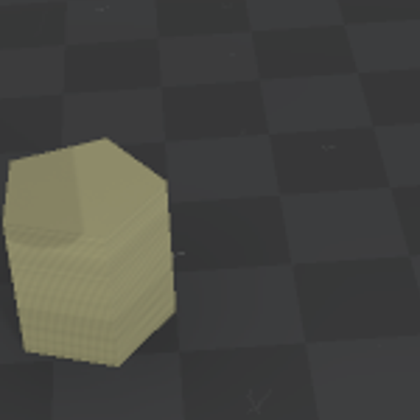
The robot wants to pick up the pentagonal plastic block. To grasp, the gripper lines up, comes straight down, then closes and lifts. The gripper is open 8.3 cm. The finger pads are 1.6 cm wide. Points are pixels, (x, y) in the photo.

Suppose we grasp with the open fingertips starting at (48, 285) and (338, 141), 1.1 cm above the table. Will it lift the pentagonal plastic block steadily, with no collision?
No.
